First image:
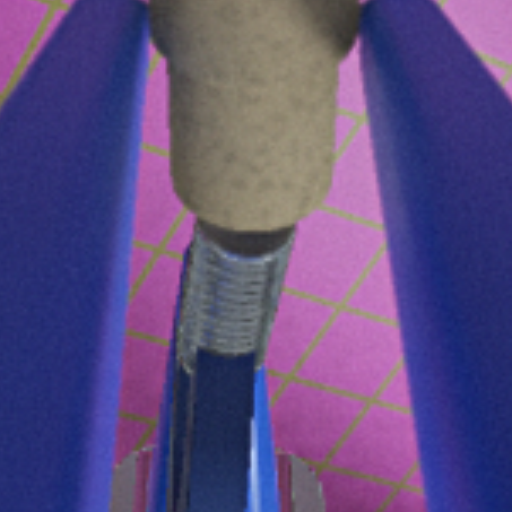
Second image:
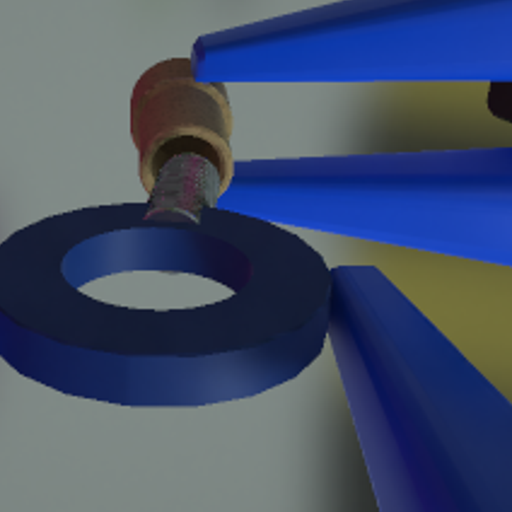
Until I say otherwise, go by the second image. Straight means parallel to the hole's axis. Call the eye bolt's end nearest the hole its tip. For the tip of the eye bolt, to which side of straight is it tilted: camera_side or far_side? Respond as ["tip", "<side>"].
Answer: ["tip", "far_side"]
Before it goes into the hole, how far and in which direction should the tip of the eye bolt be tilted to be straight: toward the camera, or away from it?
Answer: 8° toward the camera
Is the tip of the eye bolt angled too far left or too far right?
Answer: Too far right
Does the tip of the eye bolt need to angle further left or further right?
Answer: Further left
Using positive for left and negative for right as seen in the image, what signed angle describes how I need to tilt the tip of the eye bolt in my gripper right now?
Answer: 8°
